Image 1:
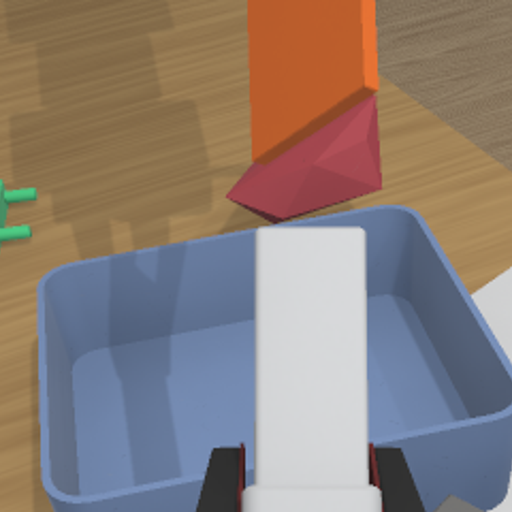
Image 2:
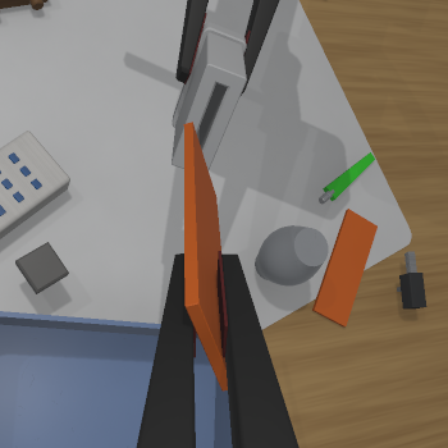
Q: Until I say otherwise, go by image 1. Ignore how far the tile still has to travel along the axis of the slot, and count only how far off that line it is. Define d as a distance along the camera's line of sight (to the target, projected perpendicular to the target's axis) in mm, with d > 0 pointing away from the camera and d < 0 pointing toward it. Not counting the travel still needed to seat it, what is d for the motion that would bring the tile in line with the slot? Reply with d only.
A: -2
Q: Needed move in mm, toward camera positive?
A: 2 mm
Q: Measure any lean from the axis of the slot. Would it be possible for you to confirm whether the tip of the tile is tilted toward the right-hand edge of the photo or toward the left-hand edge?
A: It is tilted toward the right-hand edge.
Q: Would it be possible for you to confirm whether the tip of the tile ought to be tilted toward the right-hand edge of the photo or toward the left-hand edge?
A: It ought to be tilted toward the left-hand edge.
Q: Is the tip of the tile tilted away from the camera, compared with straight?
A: Yes
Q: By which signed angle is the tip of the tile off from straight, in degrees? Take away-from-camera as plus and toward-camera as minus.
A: +2°
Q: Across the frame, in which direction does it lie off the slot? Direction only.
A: right
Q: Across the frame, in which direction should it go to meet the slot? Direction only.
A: left
